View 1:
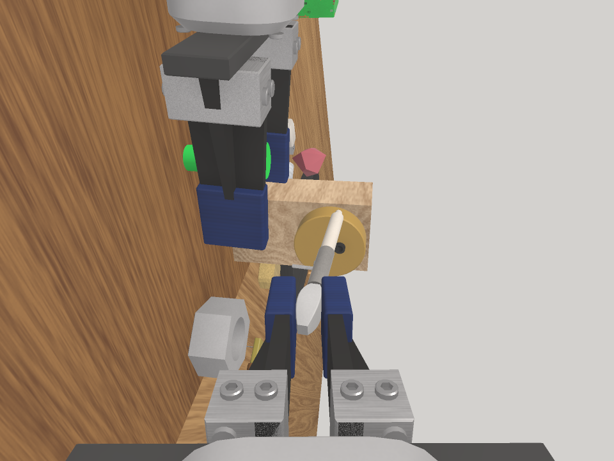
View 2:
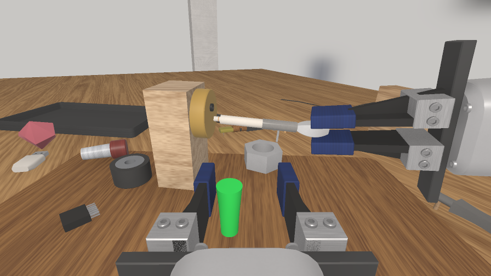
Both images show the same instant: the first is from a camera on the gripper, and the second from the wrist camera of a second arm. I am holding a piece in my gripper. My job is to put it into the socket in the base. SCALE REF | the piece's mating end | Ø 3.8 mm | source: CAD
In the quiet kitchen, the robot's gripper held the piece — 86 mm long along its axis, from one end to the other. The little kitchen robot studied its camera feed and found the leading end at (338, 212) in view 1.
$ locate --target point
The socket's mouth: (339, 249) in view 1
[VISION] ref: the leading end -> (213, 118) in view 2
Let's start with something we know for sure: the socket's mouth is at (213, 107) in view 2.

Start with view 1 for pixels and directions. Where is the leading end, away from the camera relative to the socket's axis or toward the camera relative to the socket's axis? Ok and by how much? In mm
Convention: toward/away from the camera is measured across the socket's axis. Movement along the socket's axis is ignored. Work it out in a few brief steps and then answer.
View 1: leading end at (338, 212), socket at (339, 249)
View 2: leading end at (213, 118), socket at (213, 107)
Let g be the gap along the axis, d the offset away from view 1's camera, and s the offset to the right in view 1
s ≈ -4.0 mm
In view 1 it looks -19.6 mm out along the axis: 0.55 g + 0.84 d + 0.01 s = -19.6
In view 2 it looks 1.0 mm out along the axis: 0.97 g + 0.25 d - 0.04 s = 1.0
Solving: g = 8.3 mm, d = -28.7 mm
=> Toward, 28.7 mm
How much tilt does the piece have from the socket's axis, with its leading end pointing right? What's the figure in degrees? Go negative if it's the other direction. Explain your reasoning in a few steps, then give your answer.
Leading end at (338, 212)
50 mm back along its center line: (321, 270)
If it were straight, that would be at (328, 265)
The difference has a component of 6.7 px left
At about 2.25 px/mm, that's 6.7 / 2.25 = 3.0 mm
Its back end leans asin(3.0 / 50) = 3° that way, so its leading end points right
=> 3
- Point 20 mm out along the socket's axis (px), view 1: (336, 268)
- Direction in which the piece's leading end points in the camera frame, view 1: [0.22, -0.55, 0.81]
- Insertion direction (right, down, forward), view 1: [0.16, -0.50, 0.85]
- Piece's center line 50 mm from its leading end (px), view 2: (280, 125)
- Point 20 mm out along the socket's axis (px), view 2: (235, 108)
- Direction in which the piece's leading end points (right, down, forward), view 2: [-0.99, -0.11, 0.01]
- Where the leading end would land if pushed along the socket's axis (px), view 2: (203, 117)
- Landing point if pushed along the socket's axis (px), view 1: (340, 205)
